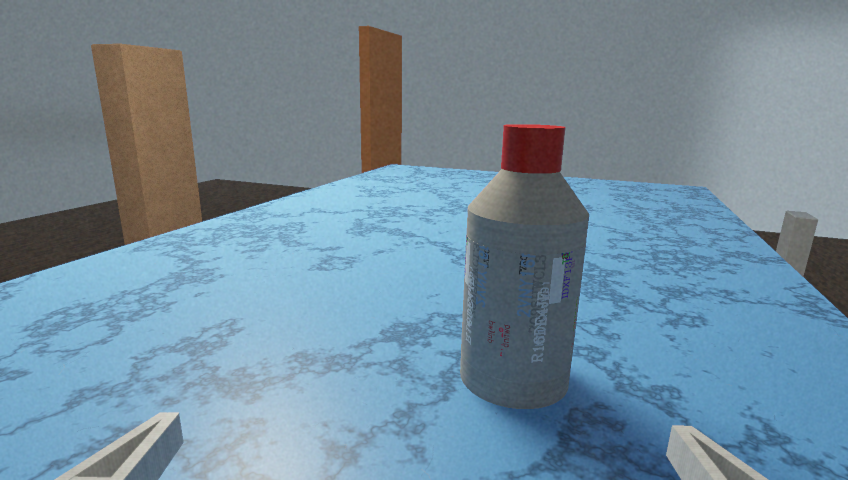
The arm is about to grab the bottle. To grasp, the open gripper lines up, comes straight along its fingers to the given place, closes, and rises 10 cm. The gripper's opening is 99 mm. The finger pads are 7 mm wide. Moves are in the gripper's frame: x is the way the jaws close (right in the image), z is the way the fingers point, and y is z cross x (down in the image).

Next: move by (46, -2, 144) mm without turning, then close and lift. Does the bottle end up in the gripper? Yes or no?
Yes

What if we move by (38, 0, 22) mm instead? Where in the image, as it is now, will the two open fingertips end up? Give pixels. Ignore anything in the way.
(380, 372) and (783, 382)

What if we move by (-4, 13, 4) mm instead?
(179, 464) and (628, 476)

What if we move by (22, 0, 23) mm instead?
(315, 368) and (715, 378)
